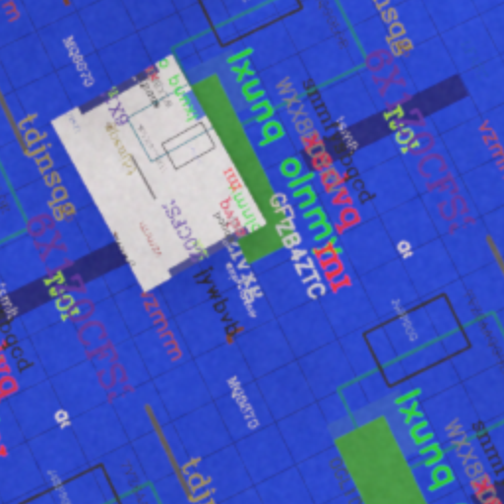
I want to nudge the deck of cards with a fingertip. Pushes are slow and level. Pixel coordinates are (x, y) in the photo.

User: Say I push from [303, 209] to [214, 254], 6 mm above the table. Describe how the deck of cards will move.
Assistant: It slides, and turns clockwise by about 30° (seen from above).

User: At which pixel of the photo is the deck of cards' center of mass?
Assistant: [160, 173]
